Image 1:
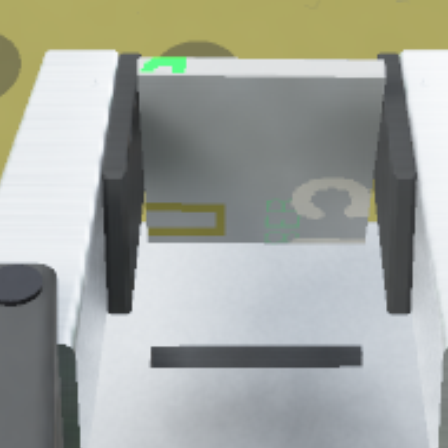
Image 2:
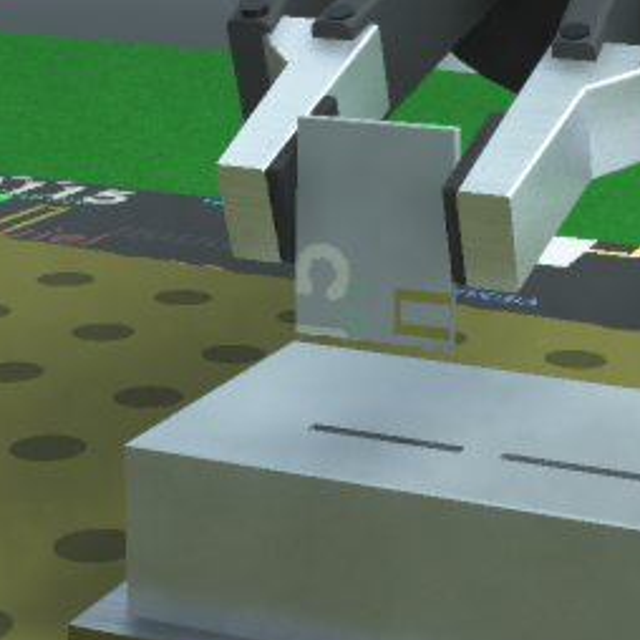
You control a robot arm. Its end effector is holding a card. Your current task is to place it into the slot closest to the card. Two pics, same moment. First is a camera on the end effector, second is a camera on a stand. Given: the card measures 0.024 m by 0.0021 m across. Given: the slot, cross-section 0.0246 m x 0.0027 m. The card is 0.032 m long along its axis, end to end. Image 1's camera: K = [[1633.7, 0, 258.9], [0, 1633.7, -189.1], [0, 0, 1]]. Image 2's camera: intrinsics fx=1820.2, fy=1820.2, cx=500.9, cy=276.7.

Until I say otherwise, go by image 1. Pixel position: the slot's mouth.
(256, 356)
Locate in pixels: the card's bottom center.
(256, 235)
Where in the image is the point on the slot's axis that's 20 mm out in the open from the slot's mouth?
(256, 265)
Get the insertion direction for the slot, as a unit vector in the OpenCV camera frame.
[0.00, 0.72, 0.69]
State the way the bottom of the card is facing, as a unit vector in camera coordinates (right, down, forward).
[-0.02, 0.70, 0.71]
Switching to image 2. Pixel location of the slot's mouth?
(385, 437)
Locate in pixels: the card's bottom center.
(374, 340)
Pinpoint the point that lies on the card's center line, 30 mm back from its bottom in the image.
(377, 135)
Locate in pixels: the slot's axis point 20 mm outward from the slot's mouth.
(389, 309)
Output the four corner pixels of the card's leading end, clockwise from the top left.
(295, 333), (301, 329), (454, 348), (449, 351)
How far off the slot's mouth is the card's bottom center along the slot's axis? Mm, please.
17 mm
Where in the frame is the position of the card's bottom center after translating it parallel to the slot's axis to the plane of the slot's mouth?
(371, 449)
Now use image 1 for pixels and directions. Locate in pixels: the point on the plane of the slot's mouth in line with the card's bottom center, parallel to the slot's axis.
(256, 312)
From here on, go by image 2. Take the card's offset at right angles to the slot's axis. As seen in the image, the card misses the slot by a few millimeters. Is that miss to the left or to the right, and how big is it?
To the left, 2 mm
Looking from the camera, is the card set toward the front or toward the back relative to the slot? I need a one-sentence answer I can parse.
It is set toward the front.
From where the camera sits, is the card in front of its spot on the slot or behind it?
in front
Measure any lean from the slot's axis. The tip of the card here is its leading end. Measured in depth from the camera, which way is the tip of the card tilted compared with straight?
Toward the camera
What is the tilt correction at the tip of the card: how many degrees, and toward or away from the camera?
2° away from the camera
